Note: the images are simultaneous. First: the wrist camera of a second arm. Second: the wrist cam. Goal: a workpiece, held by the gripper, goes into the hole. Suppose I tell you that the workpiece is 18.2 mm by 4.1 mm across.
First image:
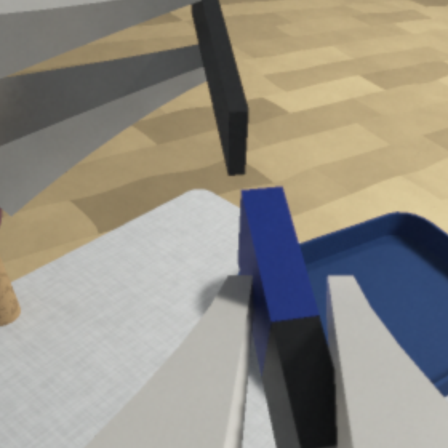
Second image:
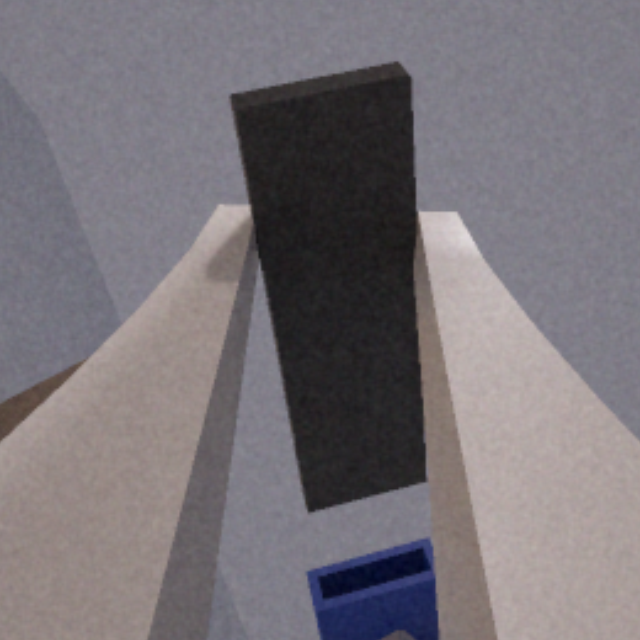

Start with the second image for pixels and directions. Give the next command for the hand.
It's lined up and straight, so slide it straight in.
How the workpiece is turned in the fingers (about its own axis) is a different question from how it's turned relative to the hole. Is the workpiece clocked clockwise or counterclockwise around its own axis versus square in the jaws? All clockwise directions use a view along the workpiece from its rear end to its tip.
Counterclockwise
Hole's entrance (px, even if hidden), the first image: (258, 227)
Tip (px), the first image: (238, 145)
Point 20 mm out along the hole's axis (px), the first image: (240, 154)
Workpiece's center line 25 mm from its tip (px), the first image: (219, 72)
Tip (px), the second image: (364, 487)
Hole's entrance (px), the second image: (374, 573)
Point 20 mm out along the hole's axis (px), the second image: (365, 498)
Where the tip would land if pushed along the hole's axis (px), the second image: (374, 573)
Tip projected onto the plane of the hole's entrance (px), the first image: (257, 227)
